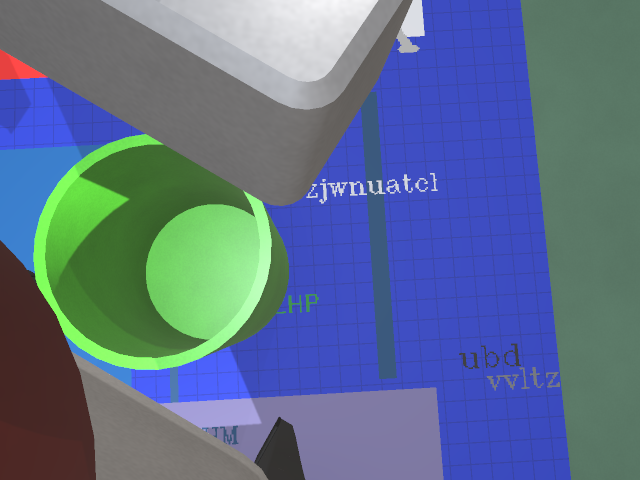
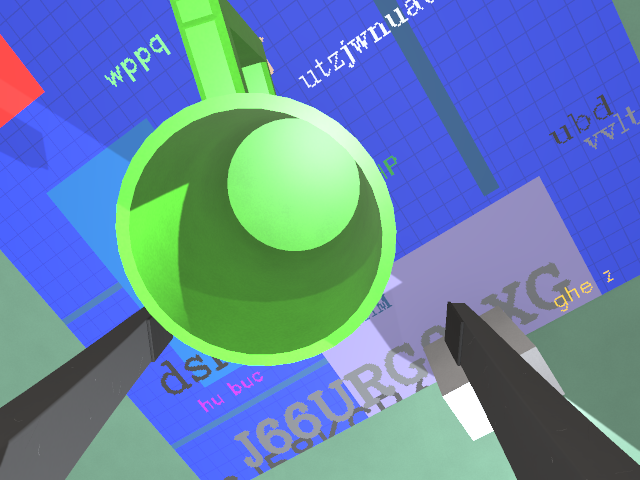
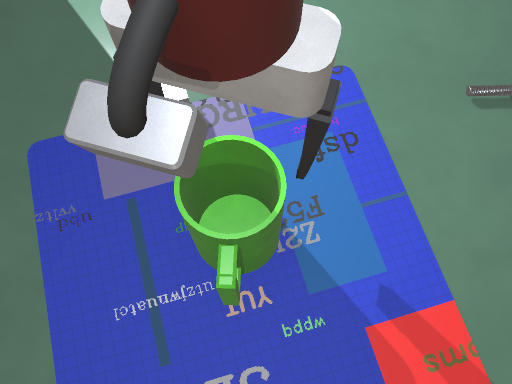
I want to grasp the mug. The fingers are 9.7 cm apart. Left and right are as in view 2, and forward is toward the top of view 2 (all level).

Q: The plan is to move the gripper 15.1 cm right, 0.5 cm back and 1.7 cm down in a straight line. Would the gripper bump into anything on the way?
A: Yes.
